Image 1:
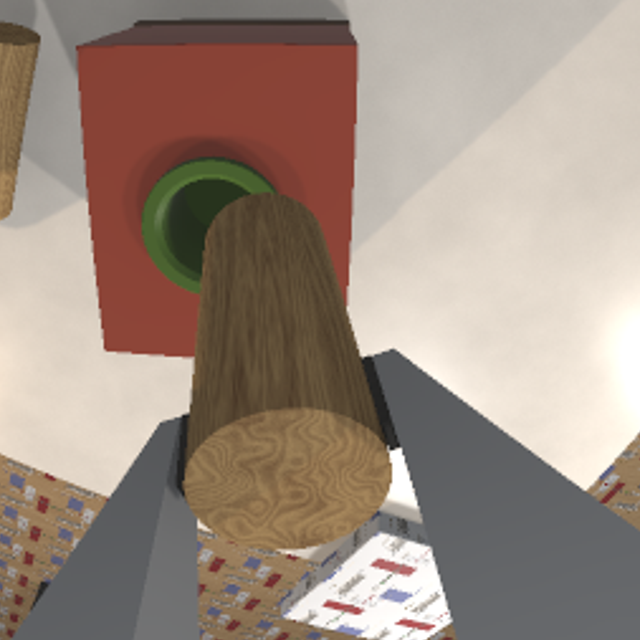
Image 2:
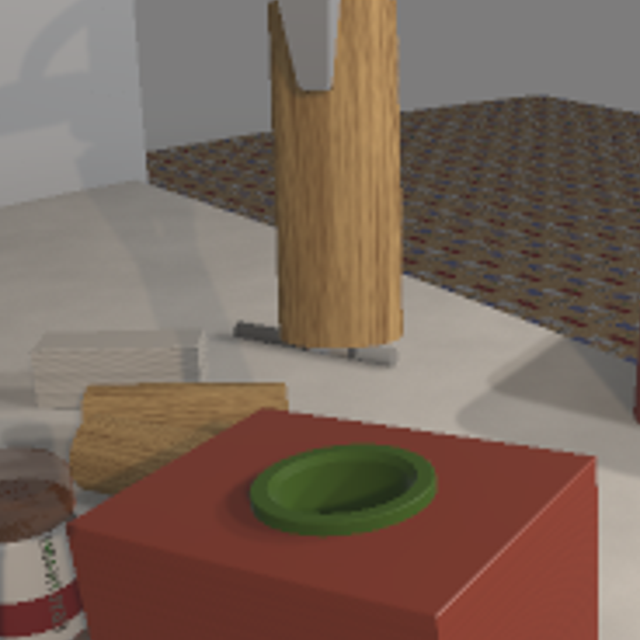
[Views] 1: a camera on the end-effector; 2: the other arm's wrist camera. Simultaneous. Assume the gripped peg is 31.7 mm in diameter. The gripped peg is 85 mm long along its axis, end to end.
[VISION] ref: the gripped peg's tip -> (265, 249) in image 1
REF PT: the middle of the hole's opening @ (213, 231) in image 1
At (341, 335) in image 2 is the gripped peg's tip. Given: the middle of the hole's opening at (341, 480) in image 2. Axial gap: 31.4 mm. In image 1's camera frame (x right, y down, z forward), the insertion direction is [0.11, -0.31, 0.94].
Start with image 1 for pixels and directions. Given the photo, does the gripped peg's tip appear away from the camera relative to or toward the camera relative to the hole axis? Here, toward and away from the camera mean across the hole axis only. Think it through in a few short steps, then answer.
Image 1: tip at (265, 249), hole at (213, 231)
Image 2: tip at (341, 335), hole at (341, 480)
Let g be the gap along the axis, d the offset away from image 1's camera, and s the offset to the right in image 1
s ≈ 15.6 mm
In image 1 it looks -0.8 mm out along the axis: 0.41 g + 0.91 d - 0.08 s = -0.8
In image 2 it looks 37.0 mm out along the axis: 0.91 g - 0.32 d + 0.25 s = 37.0
Solving: g = 31.5 mm, d = -13.7 mm
=> toward
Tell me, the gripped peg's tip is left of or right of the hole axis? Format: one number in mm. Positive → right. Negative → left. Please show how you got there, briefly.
Tip at (265, 249), hole at (213, 231)
Gap along the axis ≈ 31.4 mm
Pushed straight in, it lands at (273, 207)
Its miss has a component of 50.3 px right
Scale that way ≈ 3.23 px/mm
Offset = 50.3 / 3.23 = 15.6 mm
=> 15.6
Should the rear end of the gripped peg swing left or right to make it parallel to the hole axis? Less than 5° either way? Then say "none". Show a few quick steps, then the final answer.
Tip at (265, 249)
50 mm back along its center line: (276, 358)
If it were straight, that would be at (243, 353)
The difference has a component of 32.3 px right
At about 5.13 px/mm, that's 32.3 / 5.13 = 6.3 mm
Its rear end leans asin(6.3 / 50) = 7° that way, so its tip points left
=> left
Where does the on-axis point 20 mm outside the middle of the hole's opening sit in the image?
(202, 258)
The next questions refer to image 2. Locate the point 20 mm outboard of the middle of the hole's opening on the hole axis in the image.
(333, 405)
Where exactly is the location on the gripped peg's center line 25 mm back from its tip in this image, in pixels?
(338, 238)
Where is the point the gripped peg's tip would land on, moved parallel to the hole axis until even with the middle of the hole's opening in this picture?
(353, 447)
